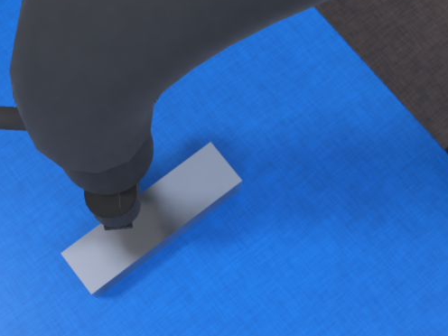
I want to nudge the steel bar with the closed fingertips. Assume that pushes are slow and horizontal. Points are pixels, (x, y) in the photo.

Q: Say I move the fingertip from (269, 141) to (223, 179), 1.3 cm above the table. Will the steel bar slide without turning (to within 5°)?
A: Yes.
